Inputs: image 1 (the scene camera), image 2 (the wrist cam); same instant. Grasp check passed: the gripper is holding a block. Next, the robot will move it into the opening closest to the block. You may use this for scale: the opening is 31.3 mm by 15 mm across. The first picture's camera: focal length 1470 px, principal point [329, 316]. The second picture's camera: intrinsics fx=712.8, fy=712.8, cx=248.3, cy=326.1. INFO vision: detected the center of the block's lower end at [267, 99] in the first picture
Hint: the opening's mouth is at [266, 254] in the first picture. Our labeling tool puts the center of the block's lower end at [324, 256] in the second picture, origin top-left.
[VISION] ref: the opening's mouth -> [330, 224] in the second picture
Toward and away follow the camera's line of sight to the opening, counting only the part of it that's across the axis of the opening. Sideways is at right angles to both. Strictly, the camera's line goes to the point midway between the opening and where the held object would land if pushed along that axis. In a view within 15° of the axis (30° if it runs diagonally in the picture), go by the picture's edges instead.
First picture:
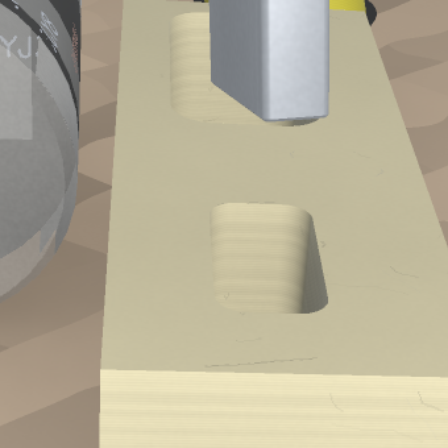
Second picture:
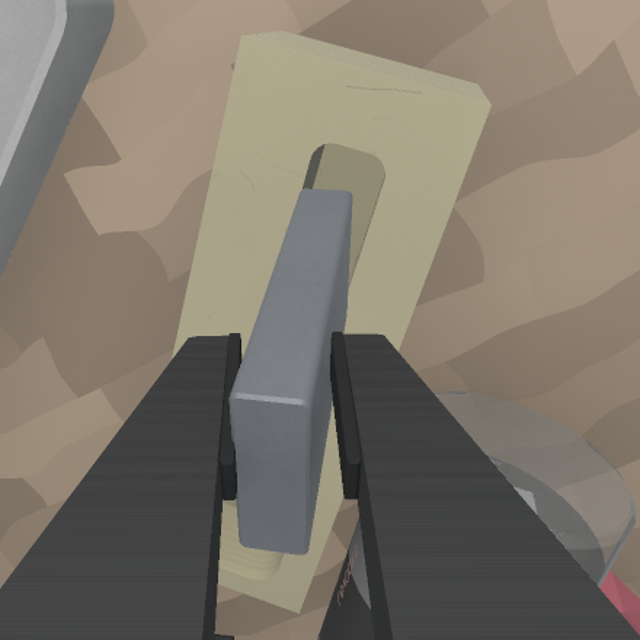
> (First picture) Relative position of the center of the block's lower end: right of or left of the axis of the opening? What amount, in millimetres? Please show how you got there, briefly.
Tip at [267, 99], opening at [266, 254]
Gap along the axis ≈ 23.4 mm
Pushed straight in, it lands at [255, 259]
Its miss has a component of 10.4 px left
Scale that way ≈ 7.29 px/mm
Offset = 10.4 / 7.29 = 1.4 mm
So: left, 1.4 mm

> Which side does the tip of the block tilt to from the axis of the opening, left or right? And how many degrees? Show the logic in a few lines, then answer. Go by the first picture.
Tip at [267, 99]
10 mm back along its center line: [266, 21]
If it were straight, that would be at [272, 25]
The difference has a component of 6.8 px left
At about 7.96 px/mm, that's 6.8 / 7.96 = 0.9 mm
Its rear end leans asin(0.9 / 10) = 5° that way, so its tip points right
So: right, 5 degrees

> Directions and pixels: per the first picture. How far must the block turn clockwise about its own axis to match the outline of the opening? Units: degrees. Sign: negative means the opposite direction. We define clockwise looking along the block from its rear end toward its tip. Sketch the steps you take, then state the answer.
Across its tip, its midline runs from [234, 102] to [299, 97]
Matched to the opening, that would run from [233, 100] to [300, 99]
So it's rolled about 13° counterclockwise
So: 13

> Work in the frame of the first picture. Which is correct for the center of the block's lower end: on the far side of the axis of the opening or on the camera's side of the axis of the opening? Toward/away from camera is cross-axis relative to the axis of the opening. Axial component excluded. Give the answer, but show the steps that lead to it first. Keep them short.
The first picture: tip at [267, 99], opening at [266, 254]
The second picture: tip at [324, 256], opening at [330, 224]
Let g be the gap along the axis, d the offset away from the first picture's camera, and s the offset to the right in the first picture
s ≈ -1.4 mm
In the first picture it looks 19.9 mm out along the axis: 0.88 g + 0.48 d = 19.9
In the second picture it looks 5.3 mm out along the axis: 0.29 g + 0.96 d + 0.04 s = 5.3
Solving: g = 23.4 mm, d = -1.5 mm
So: camera's side

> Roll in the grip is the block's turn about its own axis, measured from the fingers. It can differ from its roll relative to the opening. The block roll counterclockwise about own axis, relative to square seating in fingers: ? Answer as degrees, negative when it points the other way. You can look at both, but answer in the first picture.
0

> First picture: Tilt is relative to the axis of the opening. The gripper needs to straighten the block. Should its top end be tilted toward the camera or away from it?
toward
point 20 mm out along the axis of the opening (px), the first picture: [276, 120]
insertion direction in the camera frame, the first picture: [-0.09, 0.86, 0.51]
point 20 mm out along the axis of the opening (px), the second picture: [316, 254]
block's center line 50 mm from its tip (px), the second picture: [274, 466]
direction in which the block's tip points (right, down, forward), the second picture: [0.20, -0.57, 0.80]
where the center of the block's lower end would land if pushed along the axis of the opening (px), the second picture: [340, 220]

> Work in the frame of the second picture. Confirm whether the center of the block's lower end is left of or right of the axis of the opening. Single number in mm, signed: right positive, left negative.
1.4

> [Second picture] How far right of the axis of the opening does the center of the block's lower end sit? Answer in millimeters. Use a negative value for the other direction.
1.4
